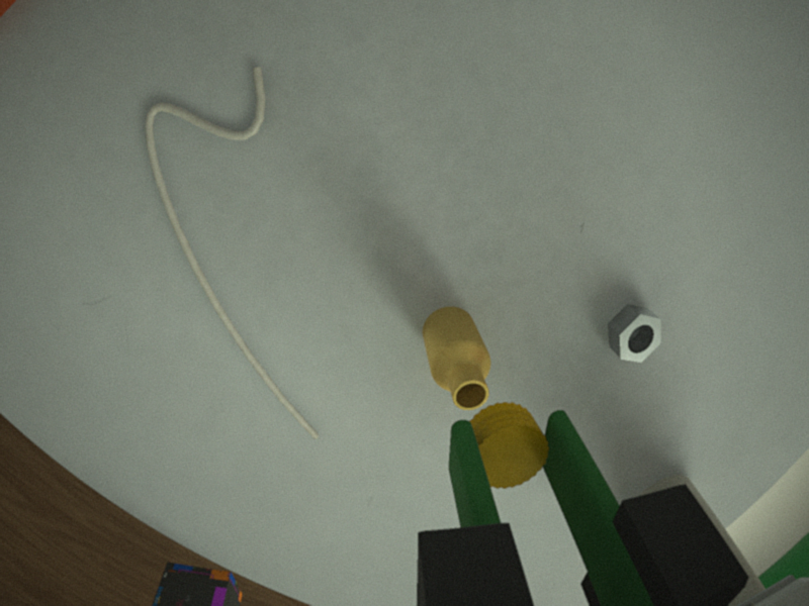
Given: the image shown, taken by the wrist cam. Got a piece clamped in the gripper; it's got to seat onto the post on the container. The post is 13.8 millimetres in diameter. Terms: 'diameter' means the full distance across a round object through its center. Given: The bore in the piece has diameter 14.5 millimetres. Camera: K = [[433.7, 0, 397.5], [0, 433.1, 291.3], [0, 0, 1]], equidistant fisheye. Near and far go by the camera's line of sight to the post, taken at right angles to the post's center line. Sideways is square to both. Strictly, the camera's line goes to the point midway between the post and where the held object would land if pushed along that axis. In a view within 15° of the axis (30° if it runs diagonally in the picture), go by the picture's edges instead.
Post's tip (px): (471, 395)
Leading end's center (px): (499, 433)
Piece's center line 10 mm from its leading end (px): (509, 455)
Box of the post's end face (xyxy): [452, 380, 489, 410]
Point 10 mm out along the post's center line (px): (476, 412)
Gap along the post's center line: 41.0 mm
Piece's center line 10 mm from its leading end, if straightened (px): (509, 458)
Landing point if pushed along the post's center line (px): (470, 357)

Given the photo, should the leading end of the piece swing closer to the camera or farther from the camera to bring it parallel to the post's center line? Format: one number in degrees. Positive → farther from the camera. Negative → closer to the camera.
-7

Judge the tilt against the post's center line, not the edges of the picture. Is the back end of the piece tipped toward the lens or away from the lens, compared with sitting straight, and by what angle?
Toward the lens, 7°

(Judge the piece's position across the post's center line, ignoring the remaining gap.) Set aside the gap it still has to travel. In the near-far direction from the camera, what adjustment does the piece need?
Move it farther from the camera.

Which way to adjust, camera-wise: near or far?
Far.
